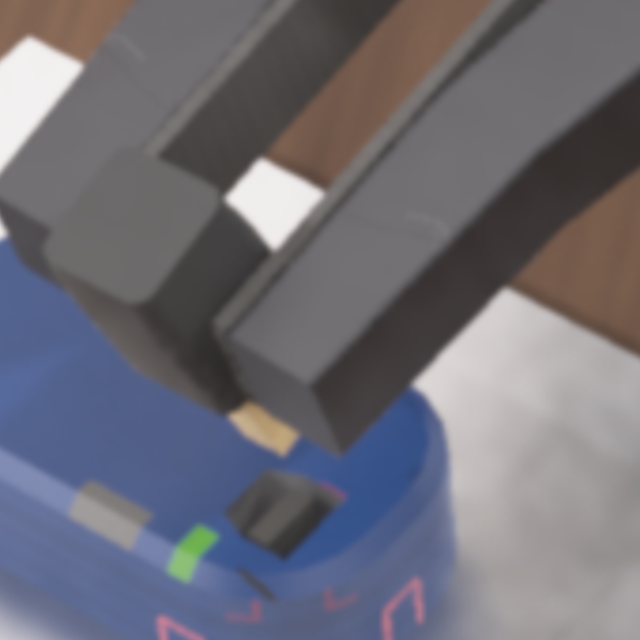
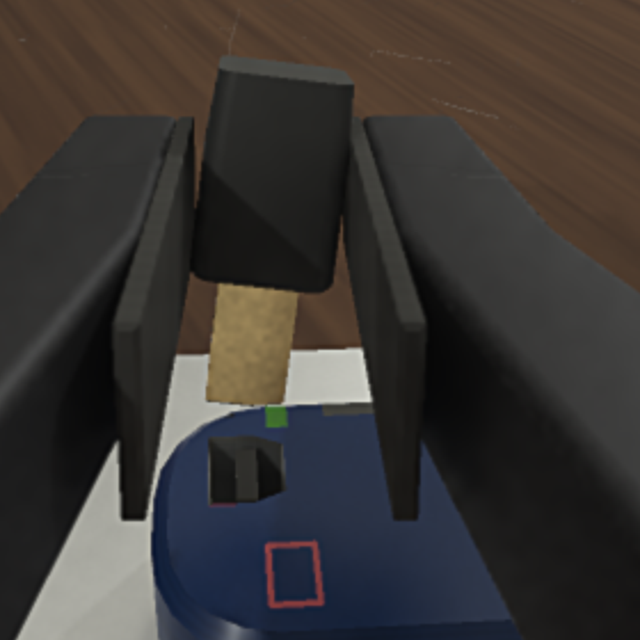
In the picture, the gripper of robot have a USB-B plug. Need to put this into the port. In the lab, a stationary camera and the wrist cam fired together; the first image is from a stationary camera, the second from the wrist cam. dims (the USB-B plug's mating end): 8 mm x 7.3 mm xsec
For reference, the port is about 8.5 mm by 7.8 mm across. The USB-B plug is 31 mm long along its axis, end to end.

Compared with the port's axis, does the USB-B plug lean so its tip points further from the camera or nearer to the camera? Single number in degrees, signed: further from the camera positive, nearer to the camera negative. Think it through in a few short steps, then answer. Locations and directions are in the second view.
If it were straight, the USB-B plug would be seen about 45° from end-on
It's seen about 65° from end-on
Its top leans 65 - 45 = 20° further from the camera, so its tip points nearer to the camera
Answer: -20
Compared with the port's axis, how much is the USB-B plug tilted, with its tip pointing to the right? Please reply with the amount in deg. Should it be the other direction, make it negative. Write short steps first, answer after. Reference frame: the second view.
Tip at (244, 387)
30 mm back along its center line: (283, 77)
If it were straight, that would be at (239, 112)
The difference has a component of 48.1 px to the right
At about 11.55 px/mm, that's 48.1 / 11.55 = 4.2 mm
Its top leans asin(4.2 / 30) = 8° that way, so its tip points to the left
Answer: -8
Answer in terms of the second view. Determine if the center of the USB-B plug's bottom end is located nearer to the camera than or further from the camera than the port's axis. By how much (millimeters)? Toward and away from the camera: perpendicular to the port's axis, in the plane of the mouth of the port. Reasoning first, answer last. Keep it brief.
The second view: tip at (244, 387), port at (246, 468)
The first view: tip at (280, 402), port at (279, 510)
Let g be the gap along the axis, d the offset away from the second view's camera, and s the offset to the right in the second view
s ≈ 0.0 mm
In the second view it looks 7.1 mm out along the axis: 0.66 g + 0.75 d = 7.1
In the first view it looks 9.1 mm out along the axis: 0.65 g - 0.55 d + 0.53 s = 9.1
Solving: g = 12.6 mm, d = -1.6 mm
Answer: 1.6 mm nearer
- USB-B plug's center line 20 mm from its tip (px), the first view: (185, 288)
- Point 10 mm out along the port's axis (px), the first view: (270, 434)
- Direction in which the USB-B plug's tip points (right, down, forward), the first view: [0.25, 0.47, 0.85]
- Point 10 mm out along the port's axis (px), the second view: (244, 395)
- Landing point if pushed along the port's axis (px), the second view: (246, 481)
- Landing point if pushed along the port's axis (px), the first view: (291, 498)
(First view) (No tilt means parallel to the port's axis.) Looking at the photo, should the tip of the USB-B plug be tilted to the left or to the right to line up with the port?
To the left.
